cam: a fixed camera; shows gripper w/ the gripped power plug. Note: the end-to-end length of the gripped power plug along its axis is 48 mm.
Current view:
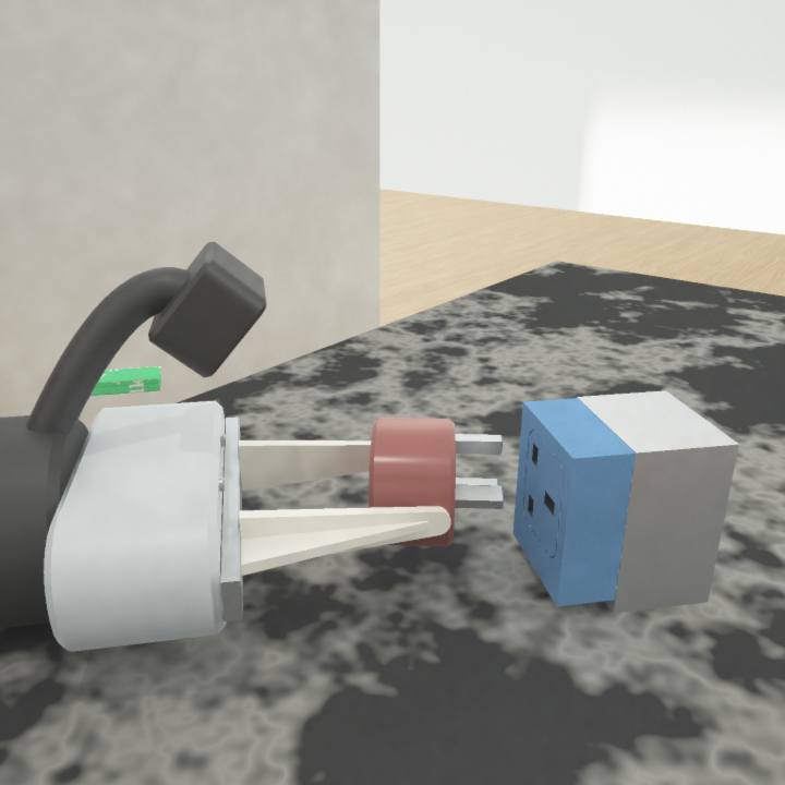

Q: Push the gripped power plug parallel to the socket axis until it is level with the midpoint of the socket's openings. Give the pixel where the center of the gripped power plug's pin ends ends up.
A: (535, 480)
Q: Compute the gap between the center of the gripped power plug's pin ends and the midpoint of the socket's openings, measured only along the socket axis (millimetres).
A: 13 mm
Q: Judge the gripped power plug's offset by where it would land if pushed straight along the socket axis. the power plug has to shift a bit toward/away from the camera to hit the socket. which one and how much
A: toward, 5 mm
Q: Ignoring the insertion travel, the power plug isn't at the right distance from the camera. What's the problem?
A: It's too far from the camera.
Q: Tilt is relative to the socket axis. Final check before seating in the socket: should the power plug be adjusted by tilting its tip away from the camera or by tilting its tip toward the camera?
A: It should be adjusted by tilting its tip 12° away from the camera.
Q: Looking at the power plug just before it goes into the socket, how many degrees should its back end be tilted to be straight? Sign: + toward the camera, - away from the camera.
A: +12°
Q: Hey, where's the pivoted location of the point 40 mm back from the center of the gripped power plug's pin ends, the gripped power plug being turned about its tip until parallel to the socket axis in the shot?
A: (397, 492)
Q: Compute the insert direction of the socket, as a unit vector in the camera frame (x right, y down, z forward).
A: [0.98, -0.06, 0.17]
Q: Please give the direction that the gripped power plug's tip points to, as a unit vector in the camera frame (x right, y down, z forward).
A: [1.00, 0.02, -0.04]
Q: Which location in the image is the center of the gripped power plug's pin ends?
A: (501, 483)
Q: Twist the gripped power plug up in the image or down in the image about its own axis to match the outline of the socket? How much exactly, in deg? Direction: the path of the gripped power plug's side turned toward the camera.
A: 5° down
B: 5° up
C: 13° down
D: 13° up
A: D
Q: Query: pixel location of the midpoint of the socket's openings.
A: (541, 492)
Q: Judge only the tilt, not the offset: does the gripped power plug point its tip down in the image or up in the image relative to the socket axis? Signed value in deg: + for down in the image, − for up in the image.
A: +7
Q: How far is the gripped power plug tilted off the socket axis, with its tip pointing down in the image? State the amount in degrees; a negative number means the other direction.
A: +7
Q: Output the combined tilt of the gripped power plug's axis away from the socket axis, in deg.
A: 13°
